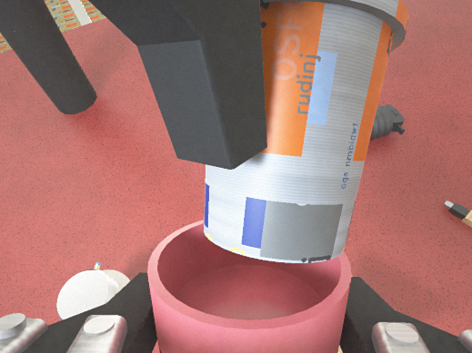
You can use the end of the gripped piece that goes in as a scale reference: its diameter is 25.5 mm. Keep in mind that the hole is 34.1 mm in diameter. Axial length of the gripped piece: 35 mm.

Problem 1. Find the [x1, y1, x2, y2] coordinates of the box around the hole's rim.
[157, 217, 340, 319]
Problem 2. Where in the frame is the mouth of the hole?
[248, 254]
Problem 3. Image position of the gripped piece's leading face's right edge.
[341, 241]
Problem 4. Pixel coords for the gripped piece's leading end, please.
[272, 233]
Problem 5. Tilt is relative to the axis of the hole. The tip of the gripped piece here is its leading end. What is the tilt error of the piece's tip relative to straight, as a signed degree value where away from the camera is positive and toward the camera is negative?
-10°
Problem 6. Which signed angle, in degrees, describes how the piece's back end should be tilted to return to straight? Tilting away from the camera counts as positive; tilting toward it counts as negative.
-10°
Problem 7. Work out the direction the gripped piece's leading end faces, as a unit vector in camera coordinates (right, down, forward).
[-0.09, 0.97, 0.23]
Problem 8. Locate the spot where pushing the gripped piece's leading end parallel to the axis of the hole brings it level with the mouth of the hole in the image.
[271, 254]
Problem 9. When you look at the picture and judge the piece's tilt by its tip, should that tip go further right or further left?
The tip should go further right.
